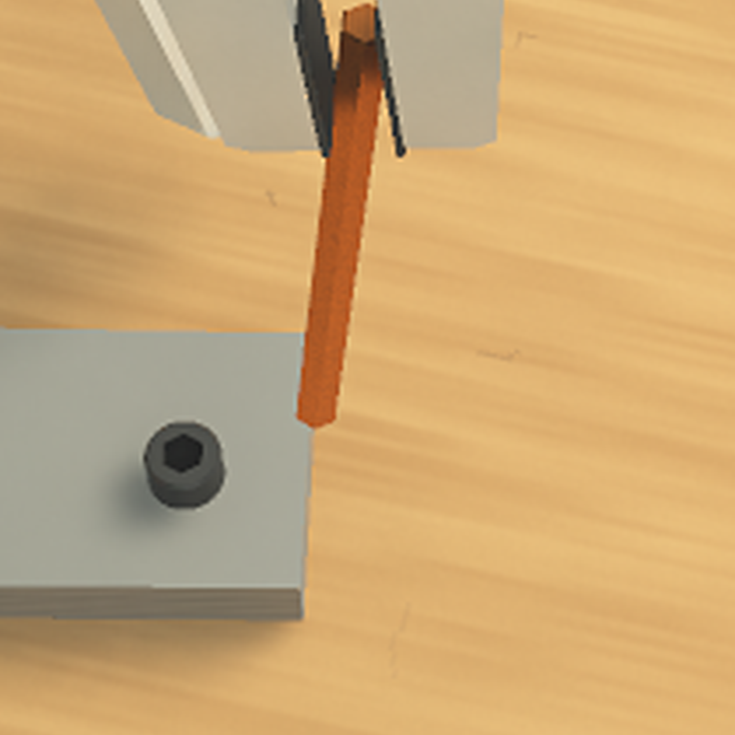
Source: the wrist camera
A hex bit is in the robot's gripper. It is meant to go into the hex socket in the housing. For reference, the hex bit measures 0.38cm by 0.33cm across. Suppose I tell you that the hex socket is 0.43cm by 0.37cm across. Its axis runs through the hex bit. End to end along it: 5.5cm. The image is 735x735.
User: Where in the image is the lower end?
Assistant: (316, 411)
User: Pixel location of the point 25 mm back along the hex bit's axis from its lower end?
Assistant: (336, 257)
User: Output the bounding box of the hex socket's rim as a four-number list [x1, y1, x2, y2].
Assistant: [161, 434, 202, 472]
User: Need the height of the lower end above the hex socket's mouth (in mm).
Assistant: 22
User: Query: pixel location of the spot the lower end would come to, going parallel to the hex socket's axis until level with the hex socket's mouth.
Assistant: (325, 519)
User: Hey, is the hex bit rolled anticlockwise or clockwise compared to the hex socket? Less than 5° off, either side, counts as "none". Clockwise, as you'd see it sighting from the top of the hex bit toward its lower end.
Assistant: none
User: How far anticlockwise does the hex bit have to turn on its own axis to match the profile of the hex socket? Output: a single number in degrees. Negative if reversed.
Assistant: +1
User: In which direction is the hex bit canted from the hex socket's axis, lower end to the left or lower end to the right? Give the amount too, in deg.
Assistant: 6° left
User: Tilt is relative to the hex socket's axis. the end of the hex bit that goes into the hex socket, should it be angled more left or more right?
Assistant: right
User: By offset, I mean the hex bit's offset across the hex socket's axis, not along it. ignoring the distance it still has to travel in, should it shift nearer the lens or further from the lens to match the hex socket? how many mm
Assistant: further from the lens, 9 mm
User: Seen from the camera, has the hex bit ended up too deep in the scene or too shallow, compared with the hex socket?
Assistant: Too shallow
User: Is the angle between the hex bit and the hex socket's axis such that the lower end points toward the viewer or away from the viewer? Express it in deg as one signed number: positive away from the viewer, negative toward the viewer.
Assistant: 0
